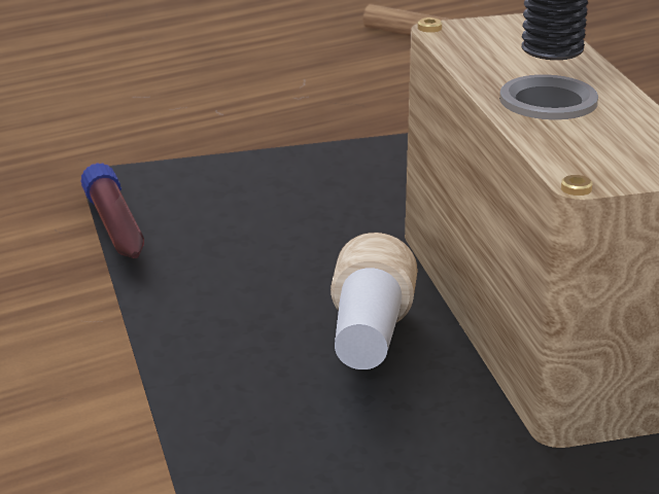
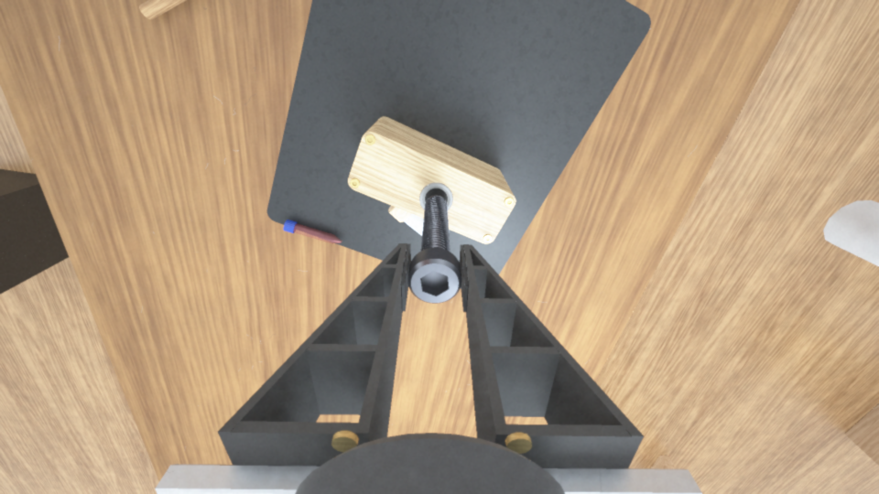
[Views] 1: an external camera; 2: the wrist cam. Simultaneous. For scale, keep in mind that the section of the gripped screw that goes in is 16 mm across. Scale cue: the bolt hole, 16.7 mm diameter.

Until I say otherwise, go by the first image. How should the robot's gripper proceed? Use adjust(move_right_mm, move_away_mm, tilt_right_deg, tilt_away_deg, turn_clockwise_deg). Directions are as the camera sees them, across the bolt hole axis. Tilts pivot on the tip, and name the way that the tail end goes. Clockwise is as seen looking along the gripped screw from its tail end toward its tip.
adjust(0.0, 0.0, 0, 0, 0)
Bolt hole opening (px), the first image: (549, 92)
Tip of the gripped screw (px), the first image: (552, 49)
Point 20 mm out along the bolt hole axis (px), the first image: (555, 16)
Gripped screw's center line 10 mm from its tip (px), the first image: (555, 11)
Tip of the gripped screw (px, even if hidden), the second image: (436, 205)
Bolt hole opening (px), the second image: (436, 199)
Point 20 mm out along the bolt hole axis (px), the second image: (436, 210)
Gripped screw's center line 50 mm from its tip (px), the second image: (435, 238)
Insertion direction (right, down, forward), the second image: [0.00, -0.48, 0.88]
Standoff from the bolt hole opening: 11.3 mm
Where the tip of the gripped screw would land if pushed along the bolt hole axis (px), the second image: (436, 199)
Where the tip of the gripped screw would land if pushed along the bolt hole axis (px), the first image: (549, 92)
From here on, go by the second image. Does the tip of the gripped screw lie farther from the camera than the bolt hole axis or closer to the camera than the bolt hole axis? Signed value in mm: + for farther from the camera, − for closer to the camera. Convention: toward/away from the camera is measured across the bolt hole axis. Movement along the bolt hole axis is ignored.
0.0
